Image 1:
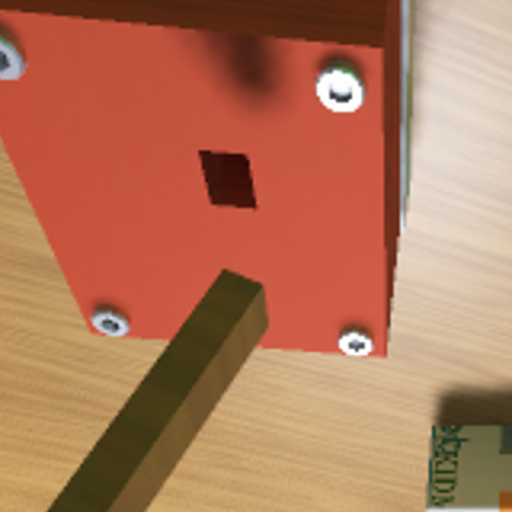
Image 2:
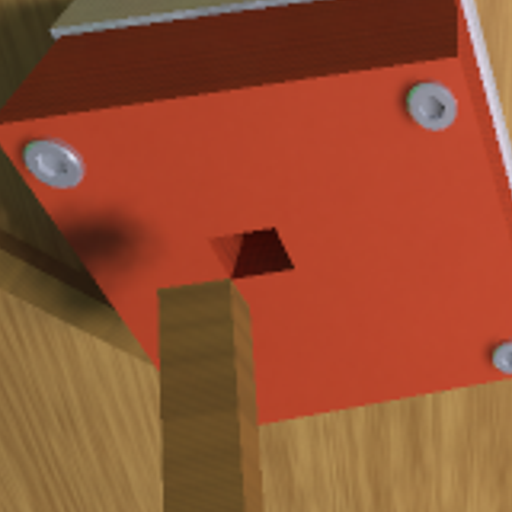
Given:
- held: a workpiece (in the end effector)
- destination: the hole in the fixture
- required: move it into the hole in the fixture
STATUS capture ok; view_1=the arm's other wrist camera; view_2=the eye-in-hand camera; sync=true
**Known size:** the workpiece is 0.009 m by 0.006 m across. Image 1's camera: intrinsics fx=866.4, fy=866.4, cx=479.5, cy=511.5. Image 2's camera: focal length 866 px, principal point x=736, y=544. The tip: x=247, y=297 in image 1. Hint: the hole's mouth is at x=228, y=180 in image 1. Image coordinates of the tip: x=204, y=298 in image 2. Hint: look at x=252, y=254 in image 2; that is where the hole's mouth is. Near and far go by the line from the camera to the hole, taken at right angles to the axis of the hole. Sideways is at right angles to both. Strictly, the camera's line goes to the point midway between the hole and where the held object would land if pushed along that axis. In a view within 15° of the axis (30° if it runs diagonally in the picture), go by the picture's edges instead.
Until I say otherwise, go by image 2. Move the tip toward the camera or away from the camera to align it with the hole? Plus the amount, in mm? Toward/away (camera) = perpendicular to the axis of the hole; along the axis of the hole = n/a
Away, 5.1 mm

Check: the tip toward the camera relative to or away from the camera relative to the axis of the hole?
Toward

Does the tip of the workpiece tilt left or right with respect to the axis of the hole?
Left

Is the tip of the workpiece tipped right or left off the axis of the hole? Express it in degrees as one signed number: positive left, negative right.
13.4
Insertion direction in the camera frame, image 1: [0.03, -0.87, 0.48]
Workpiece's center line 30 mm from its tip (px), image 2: x=214, y=493
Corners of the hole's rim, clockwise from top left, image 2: x=206, y=238, x=275, y=227, x=295, y=269, x=230, y=280
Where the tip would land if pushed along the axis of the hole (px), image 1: x=271, y=184

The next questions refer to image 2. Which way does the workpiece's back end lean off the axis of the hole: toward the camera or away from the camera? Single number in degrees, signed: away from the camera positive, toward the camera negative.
14.7

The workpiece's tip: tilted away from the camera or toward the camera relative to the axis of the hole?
Toward
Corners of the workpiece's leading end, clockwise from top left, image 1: x=223, y=267, x=264, y=284, x=269, y=326, x=231, y=310
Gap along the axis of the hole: 22.9 mm
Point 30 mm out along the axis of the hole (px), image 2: x=220, y=367
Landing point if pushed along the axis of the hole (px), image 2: x=231, y=215
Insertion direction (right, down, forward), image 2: [-0.22, -0.73, 0.65]

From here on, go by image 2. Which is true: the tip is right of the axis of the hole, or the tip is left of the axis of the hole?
Left
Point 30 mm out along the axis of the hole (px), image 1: x=190, y=333

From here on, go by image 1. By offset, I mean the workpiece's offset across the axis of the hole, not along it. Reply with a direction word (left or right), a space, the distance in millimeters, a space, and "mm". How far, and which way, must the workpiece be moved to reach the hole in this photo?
left 6.2 mm

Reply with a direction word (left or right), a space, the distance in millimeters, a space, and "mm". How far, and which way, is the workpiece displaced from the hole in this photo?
right 6.2 mm
